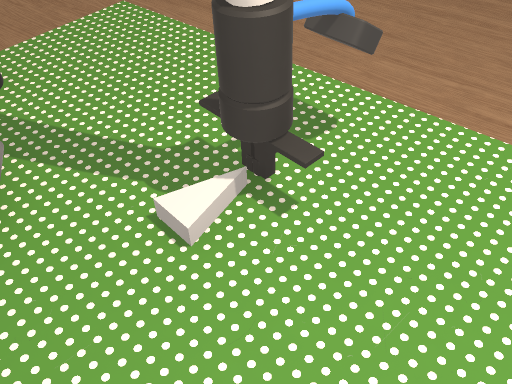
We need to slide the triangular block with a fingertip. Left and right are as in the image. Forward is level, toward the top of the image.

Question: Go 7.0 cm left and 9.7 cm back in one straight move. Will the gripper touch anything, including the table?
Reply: Yes.
